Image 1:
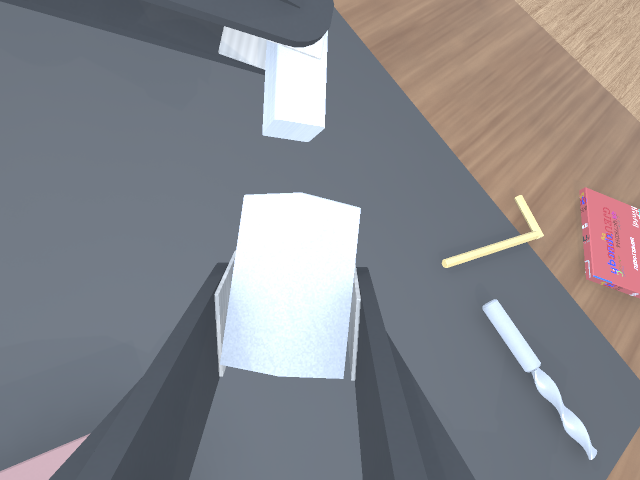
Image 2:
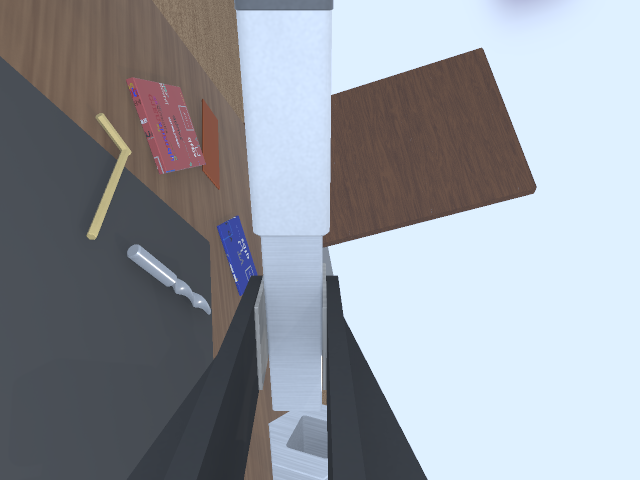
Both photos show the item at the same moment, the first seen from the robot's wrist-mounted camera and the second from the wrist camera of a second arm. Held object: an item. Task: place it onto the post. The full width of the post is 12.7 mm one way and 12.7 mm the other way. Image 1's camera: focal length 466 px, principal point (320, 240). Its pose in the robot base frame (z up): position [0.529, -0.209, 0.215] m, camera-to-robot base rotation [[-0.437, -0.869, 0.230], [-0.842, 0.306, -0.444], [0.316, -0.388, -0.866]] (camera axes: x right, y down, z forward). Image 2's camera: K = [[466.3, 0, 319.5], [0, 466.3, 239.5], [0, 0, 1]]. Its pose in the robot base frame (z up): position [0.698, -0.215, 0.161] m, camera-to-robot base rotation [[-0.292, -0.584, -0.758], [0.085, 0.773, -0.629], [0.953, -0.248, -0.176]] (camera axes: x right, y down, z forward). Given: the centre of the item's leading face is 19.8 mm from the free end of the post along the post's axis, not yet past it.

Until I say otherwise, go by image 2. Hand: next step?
Tilt the item's back end 5° further from the camera, pivoting on its leading end. Twist it 21° clockwise, as seen from its back end. Shift the item 4 mm to the left and 2 mm nearer to the camera. Then push it straight on.
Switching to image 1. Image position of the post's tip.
(292, 131)
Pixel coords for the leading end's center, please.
(303, 208)
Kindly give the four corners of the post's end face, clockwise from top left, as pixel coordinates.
(274, 118), (325, 127), (308, 142), (261, 135)
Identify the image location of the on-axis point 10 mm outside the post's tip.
(291, 170)
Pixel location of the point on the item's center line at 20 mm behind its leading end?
(293, 293)
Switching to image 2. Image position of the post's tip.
(298, 391)
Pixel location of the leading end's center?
(314, 435)
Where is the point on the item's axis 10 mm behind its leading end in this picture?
(315, 461)
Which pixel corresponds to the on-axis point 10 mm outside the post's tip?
(298, 418)
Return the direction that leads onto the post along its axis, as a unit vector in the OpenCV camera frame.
[0.00, -0.88, -0.48]
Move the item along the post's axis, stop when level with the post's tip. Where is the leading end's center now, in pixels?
(314, 386)
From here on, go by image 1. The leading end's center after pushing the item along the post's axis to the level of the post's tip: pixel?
(306, 127)
